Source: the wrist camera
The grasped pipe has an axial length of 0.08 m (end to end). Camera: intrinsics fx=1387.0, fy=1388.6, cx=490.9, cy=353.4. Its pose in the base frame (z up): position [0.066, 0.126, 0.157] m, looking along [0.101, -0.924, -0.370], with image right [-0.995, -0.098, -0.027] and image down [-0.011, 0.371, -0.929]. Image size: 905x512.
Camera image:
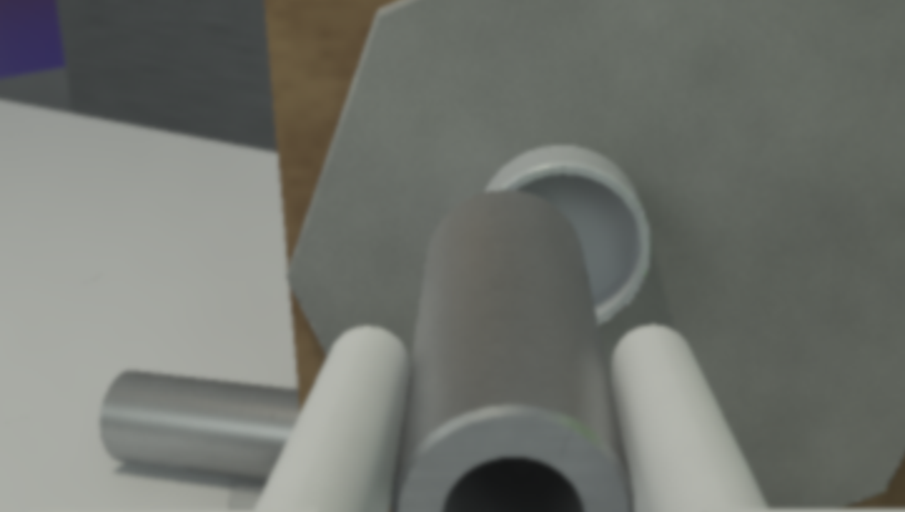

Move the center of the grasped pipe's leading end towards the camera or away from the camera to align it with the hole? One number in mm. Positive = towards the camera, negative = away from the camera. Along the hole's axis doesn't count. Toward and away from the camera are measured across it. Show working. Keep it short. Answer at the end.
Tip at (505,266), hole at (562,250)
Gap along the axis ≈ 43.4 mm
Pushed straight in, it lands at (504,191)
Its miss has a component of 63.7 px towards the camera
Scale that way ≈ 5.32 px/mm
Offset = 63.7 / 5.32 = 12.0 mm
So: -12.0
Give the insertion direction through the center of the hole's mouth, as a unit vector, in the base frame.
[0.09, -1.00, 0.00]
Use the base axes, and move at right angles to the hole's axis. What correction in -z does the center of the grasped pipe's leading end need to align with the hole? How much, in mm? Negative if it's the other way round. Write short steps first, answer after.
Move right ≈ 9.7 mm, along [-0.99, -0.09, 0.06]
Move away from the camera ≈ 12.0 mm, along [-0.06, -0.01, -1.00]
z: 9.7 × 0.06 + 12.0 × -1.0 = -11.4 mm
So: 11.4
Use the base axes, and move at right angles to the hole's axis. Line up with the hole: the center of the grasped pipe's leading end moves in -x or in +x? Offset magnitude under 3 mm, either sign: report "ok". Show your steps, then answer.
Move right ≈ 9.7 mm, along [-0.99, -0.09, 0.06]
Move away from the camera ≈ 12.0 mm, along [-0.06, -0.01, -1.00]
x: 9.7 × -0.99 + 12.0 × -0.06 = -10.3 mm
So: -x
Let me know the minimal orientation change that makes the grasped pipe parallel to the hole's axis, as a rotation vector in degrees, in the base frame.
[0, 0, 0]
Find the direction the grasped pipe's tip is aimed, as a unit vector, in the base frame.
[0.10, -1.00, -0.01]
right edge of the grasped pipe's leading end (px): (584,260)
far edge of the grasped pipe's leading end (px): (511,340)
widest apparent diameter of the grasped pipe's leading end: 158 px
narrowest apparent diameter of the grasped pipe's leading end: 150 px
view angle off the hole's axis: 18 degrees
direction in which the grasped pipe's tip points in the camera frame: [0.00, -0.36, 0.93]
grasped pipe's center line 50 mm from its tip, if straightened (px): (506,399)
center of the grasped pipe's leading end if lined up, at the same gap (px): (574,335)
